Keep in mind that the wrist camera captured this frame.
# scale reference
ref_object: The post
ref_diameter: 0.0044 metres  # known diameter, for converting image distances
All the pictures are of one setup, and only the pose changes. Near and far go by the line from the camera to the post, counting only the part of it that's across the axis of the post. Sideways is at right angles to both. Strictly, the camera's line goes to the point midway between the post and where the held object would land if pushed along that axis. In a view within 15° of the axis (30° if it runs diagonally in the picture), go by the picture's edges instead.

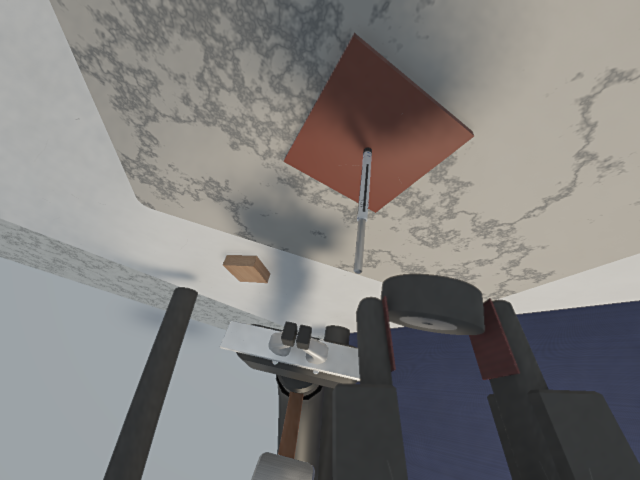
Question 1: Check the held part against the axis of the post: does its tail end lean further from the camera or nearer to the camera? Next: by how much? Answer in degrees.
Further, 9 degrees
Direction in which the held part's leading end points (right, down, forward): [0.22, -0.89, 0.41]
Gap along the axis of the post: 4.1 mm

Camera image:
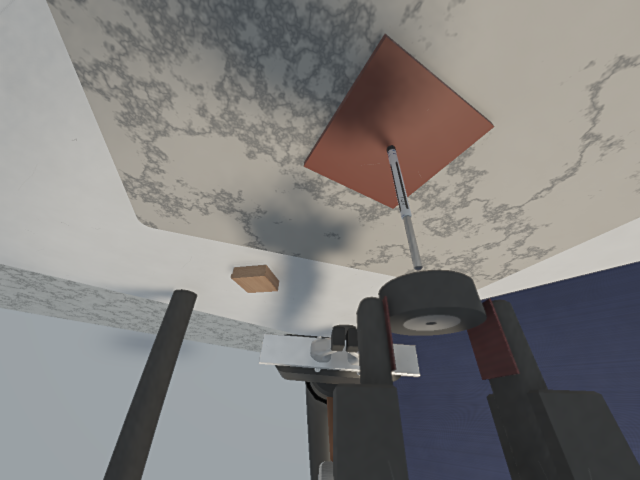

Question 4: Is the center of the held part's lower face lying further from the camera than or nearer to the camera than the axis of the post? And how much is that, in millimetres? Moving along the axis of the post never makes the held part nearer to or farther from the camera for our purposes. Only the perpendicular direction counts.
0.0 mm

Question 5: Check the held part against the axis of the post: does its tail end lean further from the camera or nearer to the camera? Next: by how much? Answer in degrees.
0 degrees
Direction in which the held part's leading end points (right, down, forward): [0.03, -0.82, 0.57]
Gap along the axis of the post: 11.3 mm

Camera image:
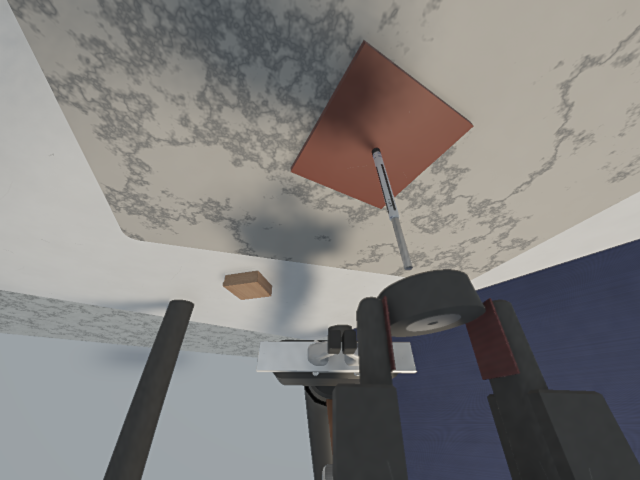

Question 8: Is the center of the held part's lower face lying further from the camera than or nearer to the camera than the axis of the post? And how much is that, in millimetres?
Nearer, 1.7 mm
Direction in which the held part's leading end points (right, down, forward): [-0.12, -0.81, 0.57]
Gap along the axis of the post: 12.6 mm

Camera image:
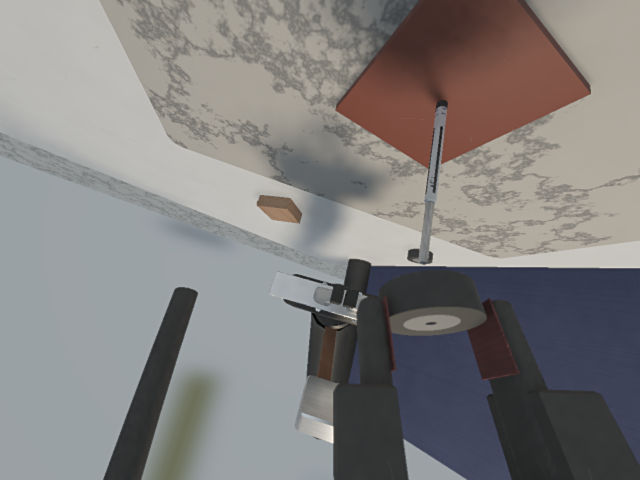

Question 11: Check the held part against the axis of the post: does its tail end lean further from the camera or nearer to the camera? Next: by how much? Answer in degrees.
Nearer, 14 degrees
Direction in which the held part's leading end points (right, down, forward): [0.03, -0.82, 0.57]
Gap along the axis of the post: 12.5 mm

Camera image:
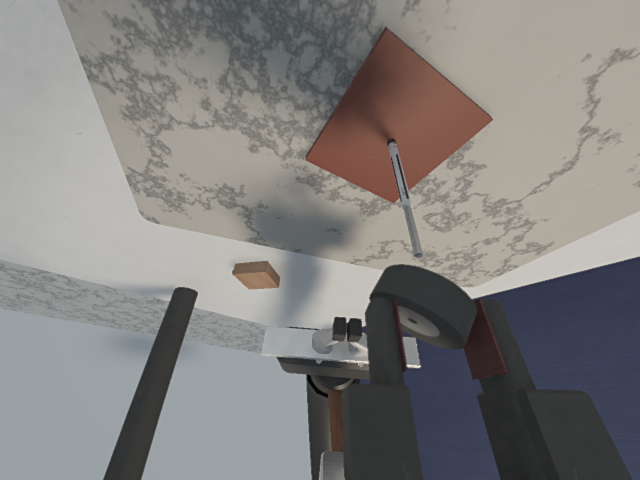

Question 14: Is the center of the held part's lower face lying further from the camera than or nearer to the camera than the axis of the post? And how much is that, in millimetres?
Further, 0.7 mm
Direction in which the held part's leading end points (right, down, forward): [0.55, -0.74, 0.39]
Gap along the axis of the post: 19.1 mm

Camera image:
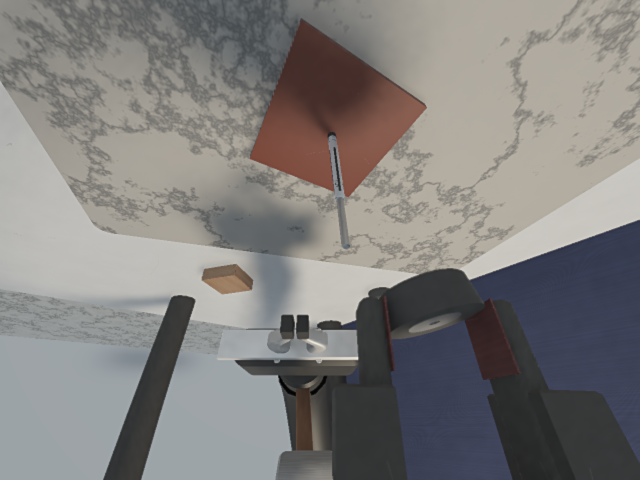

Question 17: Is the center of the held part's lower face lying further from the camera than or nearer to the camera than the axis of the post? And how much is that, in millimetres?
Further, 14.7 mm
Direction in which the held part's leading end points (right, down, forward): [-0.21, -0.80, 0.57]
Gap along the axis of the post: 22.7 mm

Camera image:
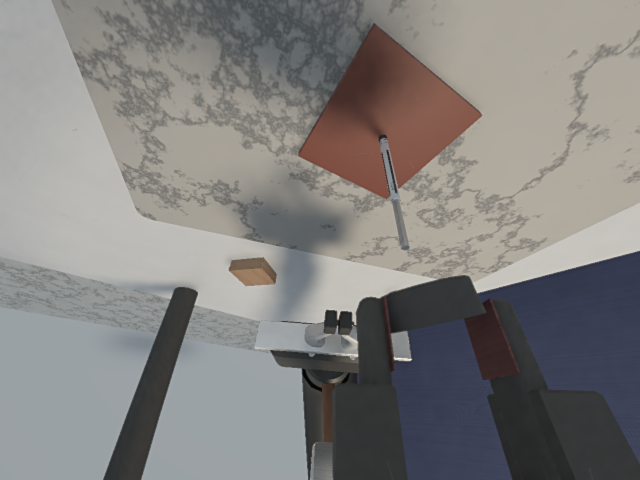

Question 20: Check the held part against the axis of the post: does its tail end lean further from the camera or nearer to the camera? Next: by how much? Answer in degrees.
Further, 17 degrees
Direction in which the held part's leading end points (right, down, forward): [-0.21, -0.90, 0.37]
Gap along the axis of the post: 22.6 mm

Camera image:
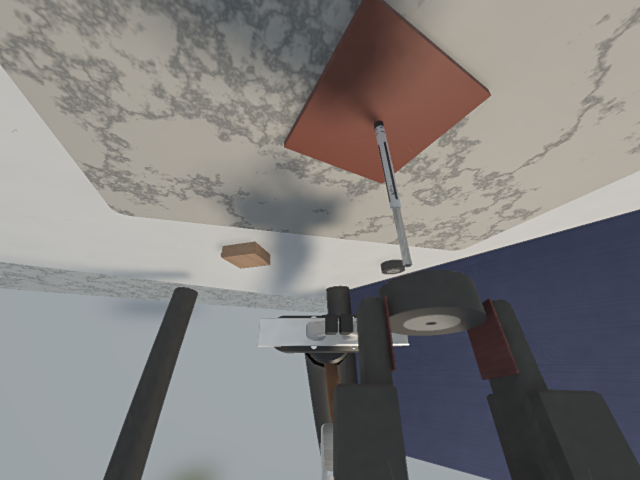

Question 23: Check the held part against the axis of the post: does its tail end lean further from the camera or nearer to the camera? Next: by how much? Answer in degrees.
Nearer, 11 degrees
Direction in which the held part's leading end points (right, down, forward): [0.03, -0.82, 0.57]
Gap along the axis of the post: 12.3 mm
